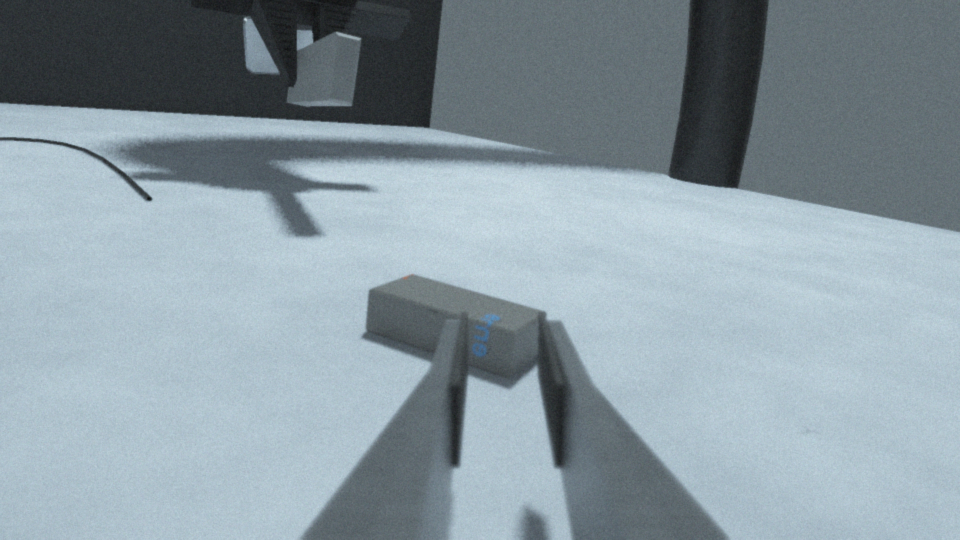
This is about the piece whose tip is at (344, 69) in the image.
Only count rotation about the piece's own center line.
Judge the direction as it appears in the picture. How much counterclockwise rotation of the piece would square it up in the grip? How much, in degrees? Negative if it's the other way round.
+5
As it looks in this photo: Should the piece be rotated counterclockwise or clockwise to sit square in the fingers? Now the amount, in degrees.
Counterclockwise, 5 degrees
